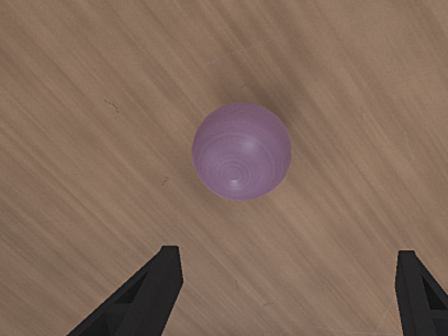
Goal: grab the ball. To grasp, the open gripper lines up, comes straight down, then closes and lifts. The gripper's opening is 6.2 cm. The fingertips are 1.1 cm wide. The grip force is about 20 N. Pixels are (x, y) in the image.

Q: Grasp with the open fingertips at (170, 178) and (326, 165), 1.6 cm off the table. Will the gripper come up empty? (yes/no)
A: no
